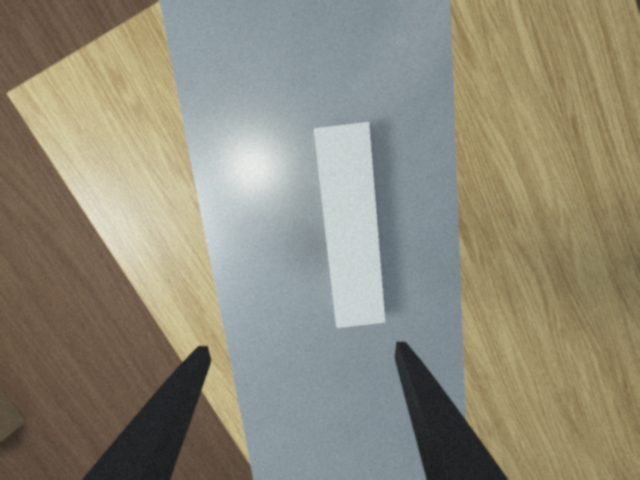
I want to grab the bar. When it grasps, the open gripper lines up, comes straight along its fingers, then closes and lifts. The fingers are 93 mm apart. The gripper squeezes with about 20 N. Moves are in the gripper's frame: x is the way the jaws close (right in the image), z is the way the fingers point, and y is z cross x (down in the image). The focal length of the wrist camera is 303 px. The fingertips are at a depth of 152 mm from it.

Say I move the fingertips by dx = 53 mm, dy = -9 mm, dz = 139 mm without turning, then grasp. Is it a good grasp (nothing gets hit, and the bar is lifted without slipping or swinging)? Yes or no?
Yes
